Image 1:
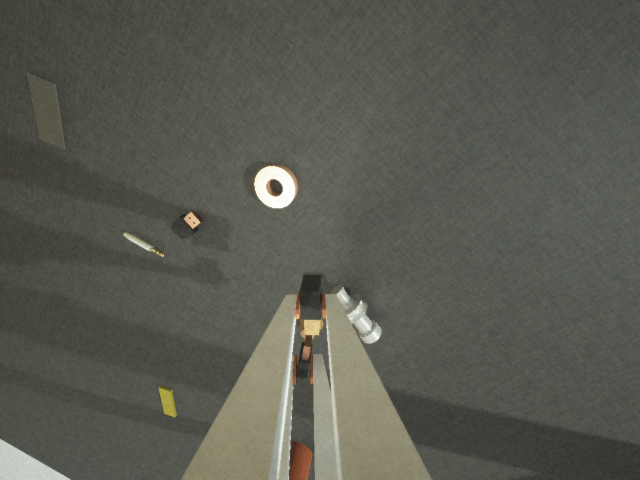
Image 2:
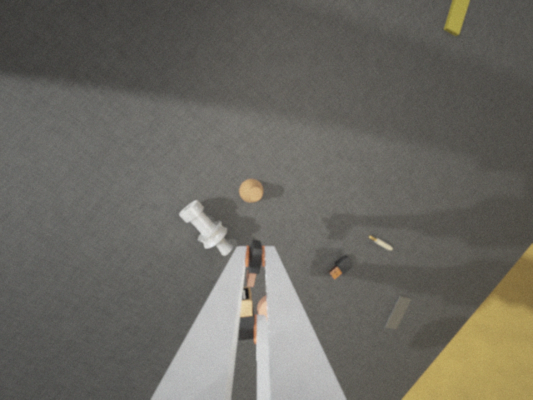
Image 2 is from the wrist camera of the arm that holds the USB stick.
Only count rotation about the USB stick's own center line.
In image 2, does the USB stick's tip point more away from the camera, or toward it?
Away

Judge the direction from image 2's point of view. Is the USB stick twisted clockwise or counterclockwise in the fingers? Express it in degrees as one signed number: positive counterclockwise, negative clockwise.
7
